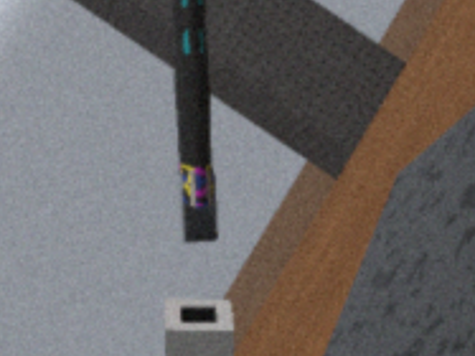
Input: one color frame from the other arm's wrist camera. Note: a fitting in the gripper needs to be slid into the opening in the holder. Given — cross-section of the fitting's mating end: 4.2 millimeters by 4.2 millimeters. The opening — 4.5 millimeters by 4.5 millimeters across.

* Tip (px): [198, 237]
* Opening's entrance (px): [198, 314]
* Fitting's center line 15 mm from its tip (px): [193, 114]
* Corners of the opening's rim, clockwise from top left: [179, 305], [215, 306], [217, 323], [180, 322]
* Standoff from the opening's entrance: 10 mm
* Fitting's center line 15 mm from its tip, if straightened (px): [200, 117]
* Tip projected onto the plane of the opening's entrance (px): [197, 310]
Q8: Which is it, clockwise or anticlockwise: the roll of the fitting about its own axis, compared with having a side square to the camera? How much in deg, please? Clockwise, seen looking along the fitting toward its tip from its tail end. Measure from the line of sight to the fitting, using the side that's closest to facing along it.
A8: Unclear from this view: probably between 10° clockwise and 24° anticlockwise. I'd look again from closer, or from another side.
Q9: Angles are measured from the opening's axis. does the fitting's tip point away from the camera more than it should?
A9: no
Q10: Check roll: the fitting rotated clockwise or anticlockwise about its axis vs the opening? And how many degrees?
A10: Hard to tell from this view: probably between 19° clockwise and 16° anticlockwise. A closer look or another angle would help.
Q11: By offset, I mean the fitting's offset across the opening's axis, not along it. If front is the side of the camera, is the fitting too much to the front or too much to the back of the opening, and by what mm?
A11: Too much to the back, 1 mm.
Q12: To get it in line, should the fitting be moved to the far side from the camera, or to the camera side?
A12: To the camera side, 1 mm.
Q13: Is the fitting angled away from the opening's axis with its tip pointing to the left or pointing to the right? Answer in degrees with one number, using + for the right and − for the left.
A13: 3
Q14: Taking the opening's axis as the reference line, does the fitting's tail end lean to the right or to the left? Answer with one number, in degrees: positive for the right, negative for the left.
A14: -3
